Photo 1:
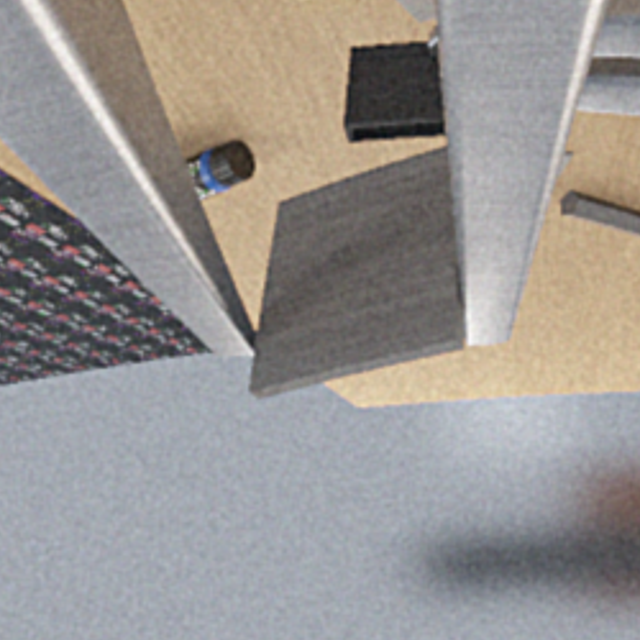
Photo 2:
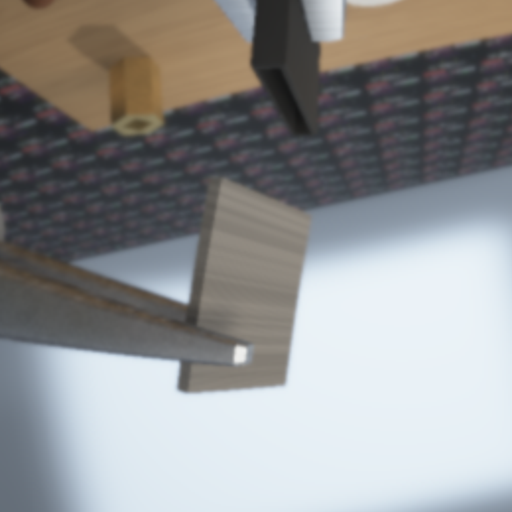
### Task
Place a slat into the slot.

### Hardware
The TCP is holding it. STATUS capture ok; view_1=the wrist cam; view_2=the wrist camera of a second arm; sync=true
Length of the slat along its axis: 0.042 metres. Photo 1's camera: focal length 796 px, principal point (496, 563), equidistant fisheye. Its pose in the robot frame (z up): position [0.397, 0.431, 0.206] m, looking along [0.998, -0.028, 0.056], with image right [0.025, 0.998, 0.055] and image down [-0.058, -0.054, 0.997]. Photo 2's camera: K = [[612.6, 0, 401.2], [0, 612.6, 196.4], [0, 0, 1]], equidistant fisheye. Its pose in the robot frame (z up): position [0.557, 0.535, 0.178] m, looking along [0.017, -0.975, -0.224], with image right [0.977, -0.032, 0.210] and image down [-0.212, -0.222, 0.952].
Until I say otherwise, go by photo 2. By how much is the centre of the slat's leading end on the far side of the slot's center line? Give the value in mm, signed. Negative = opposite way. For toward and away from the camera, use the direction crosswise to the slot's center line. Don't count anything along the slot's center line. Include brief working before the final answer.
Photo 2: leading end at (266, 197), slot at (288, 106)
Photo 1: leading end at (368, 175), slot at (447, 128)
Let g be the gap along the axis, d the offset away from photo 2's camera, and s the offset to the right in photo 2
s ≈ -3.7 mm
In photo 2 it looks 20.1 mm out along the axis: 0.94 g + 0.34 d + 0.01 s = 20.1
In photo 1 it looks -14.2 mm across the axis (right is positive): -0.99 d - 0.15 s = -14.2
Solving: g = 16.0 mm, d = 14.9 mm
Answer: 14.9

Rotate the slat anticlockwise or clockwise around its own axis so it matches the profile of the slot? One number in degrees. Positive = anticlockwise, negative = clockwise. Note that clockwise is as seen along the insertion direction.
-20

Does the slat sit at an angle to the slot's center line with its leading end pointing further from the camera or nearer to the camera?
nearer

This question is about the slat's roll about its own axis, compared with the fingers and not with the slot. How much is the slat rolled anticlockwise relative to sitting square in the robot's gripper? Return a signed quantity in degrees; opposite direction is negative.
20

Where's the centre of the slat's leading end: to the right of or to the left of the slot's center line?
left

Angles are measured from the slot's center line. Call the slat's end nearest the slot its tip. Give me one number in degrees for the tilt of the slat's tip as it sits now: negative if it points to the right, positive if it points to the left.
-8°
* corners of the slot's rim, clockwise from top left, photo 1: (349, 128), (545, 119), (544, 131), (352, 141)
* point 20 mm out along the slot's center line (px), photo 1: (447, 209)
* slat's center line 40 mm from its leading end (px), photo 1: (350, 360)
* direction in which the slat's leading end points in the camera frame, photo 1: [-0.01, -0.96, 0.29]
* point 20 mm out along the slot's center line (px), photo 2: (284, 203)
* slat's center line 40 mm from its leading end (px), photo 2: (238, 380)
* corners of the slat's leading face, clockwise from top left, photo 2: (210, 176), (222, 176), (312, 215), (301, 214)
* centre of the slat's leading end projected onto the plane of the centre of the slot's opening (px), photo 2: (269, 128)
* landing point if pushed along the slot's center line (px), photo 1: (372, 111)

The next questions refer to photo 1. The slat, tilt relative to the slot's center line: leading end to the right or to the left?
right
